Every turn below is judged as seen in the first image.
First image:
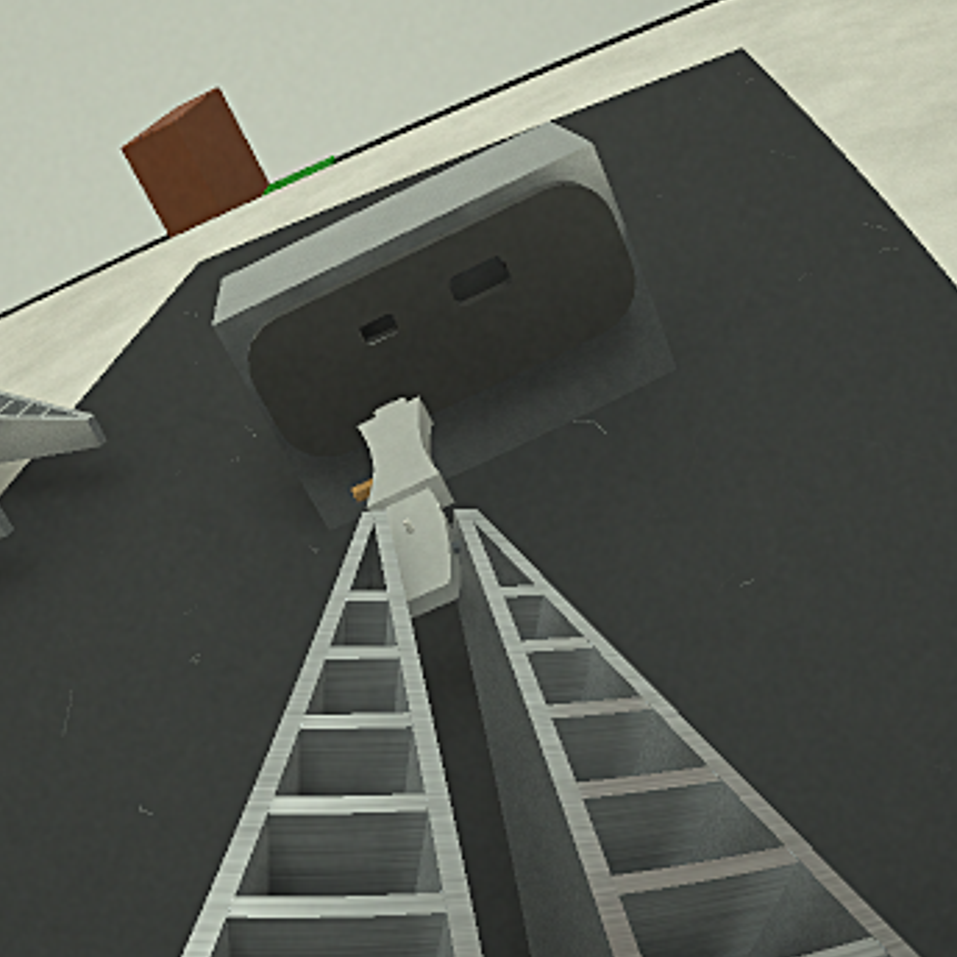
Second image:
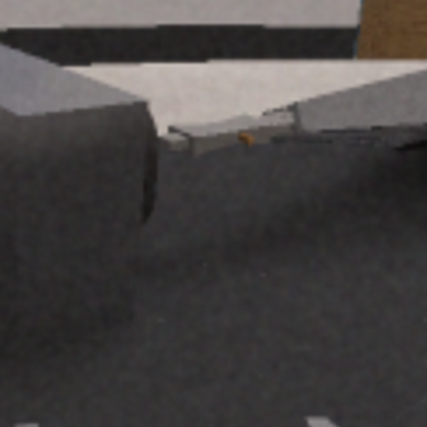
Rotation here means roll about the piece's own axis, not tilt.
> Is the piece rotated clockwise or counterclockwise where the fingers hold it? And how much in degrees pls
Counterclockwise, 28 deg
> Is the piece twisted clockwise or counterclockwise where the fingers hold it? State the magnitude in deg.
Counterclockwise, 28 deg
